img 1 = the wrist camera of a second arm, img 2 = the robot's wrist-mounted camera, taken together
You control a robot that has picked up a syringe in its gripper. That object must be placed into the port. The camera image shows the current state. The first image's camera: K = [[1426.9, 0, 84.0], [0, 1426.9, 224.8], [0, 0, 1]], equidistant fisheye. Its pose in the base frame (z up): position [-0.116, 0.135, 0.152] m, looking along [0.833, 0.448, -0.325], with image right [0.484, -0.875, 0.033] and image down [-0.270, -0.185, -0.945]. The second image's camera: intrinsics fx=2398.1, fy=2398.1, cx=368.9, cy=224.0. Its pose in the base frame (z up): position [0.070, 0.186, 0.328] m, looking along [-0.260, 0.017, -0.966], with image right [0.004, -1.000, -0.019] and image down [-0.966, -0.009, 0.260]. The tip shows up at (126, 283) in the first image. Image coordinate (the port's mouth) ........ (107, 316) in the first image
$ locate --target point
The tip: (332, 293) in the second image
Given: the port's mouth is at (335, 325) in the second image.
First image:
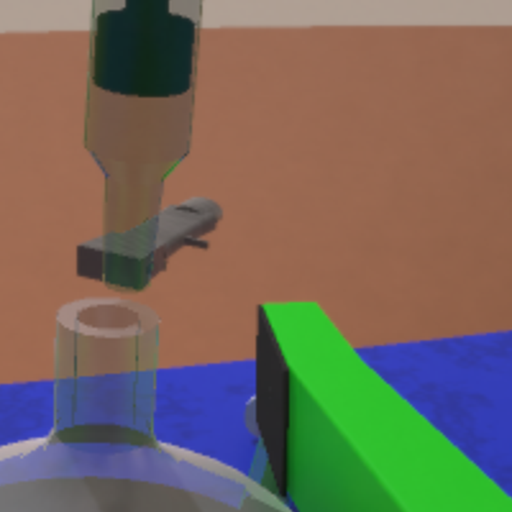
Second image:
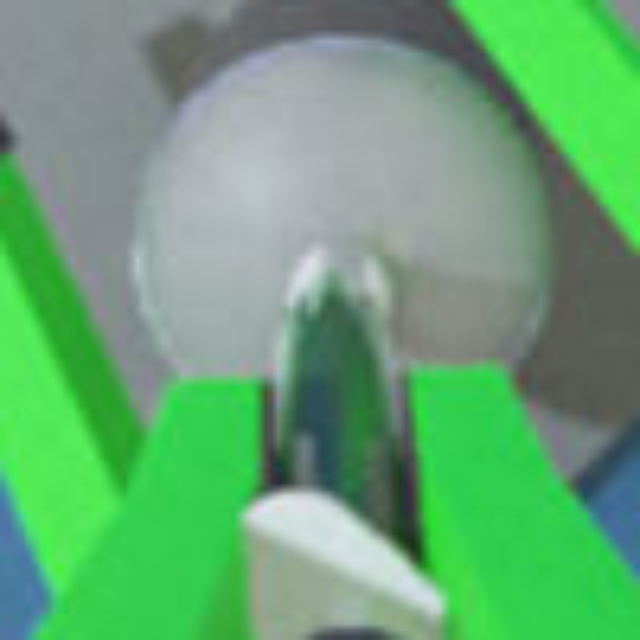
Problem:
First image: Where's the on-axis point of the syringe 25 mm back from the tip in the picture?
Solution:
(144, 36)
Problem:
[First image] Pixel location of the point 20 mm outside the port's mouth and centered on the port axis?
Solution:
(116, 116)
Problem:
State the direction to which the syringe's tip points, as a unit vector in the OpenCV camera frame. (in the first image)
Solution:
[-0.06, 0.93, 0.37]
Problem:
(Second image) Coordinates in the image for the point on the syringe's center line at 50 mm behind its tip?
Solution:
(341, 496)
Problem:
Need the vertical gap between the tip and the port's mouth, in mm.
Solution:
2.1 mm
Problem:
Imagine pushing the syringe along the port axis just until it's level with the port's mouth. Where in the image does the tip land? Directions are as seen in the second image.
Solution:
(333, 287)
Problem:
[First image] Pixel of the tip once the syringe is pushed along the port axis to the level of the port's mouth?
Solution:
(125, 303)
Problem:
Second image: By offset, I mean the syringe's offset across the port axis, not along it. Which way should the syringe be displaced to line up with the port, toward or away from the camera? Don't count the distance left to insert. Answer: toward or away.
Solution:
away
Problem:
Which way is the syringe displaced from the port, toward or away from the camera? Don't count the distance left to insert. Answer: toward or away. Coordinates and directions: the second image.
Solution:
toward
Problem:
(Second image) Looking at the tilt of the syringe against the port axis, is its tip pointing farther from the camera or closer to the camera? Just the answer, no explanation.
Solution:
Closer
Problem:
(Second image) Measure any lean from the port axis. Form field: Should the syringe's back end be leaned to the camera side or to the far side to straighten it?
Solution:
The back end should be leaned 2° to the camera side.
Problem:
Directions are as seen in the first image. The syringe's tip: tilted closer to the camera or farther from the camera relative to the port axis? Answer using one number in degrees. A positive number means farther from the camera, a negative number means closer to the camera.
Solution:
3
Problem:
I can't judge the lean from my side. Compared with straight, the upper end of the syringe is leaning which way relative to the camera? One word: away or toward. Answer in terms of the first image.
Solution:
toward
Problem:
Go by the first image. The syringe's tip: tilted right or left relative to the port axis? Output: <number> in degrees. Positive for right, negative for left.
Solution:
-2
